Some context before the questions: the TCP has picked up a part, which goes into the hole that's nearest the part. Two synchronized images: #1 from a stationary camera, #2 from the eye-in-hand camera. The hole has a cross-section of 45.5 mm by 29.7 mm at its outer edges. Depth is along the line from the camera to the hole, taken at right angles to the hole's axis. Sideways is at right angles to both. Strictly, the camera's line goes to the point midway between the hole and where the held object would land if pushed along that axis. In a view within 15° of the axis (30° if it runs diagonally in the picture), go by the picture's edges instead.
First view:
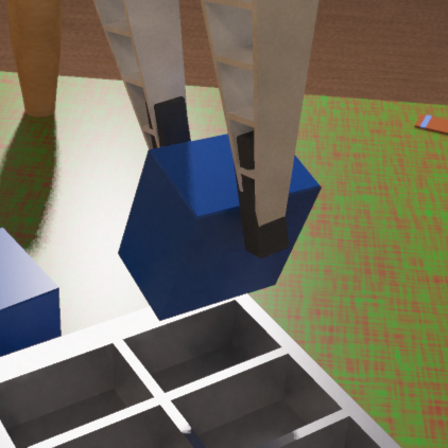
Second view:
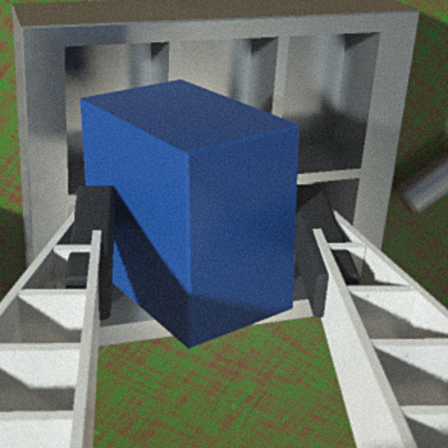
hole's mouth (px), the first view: [202, 343]
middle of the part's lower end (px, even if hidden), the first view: [196, 270]
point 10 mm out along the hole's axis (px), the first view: [203, 320]
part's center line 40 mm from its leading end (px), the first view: [230, 183]
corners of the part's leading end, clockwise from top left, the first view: [119, 255], [230, 226], [272, 285], [159, 320]
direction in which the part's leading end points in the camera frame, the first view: [-0.26, 0.71, 0.65]
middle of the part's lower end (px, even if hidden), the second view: [134, 171]
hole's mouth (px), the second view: [117, 120]
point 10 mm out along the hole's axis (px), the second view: [124, 133]
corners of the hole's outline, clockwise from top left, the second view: [64, 46], [169, 41], [165, 186], [68, 195]
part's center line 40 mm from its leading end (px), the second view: [226, 226]
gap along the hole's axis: 30.0 mm
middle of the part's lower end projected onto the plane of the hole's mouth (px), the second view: [111, 128]
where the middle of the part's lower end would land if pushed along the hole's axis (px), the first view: [194, 342]

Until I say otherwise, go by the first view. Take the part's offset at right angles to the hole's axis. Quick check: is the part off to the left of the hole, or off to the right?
It's off to the left.

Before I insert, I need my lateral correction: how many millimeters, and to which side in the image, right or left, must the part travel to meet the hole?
2.8 mm, right

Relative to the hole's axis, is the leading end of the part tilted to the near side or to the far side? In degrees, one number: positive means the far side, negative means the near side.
12

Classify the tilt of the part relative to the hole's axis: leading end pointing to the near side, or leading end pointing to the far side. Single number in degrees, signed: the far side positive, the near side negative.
12

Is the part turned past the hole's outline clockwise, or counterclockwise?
counterclockwise

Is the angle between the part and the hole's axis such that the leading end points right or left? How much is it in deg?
left, 13°

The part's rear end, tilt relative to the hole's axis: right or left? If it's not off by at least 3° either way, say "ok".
right

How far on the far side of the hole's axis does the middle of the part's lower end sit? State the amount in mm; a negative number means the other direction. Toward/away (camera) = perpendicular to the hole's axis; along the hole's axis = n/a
0.3
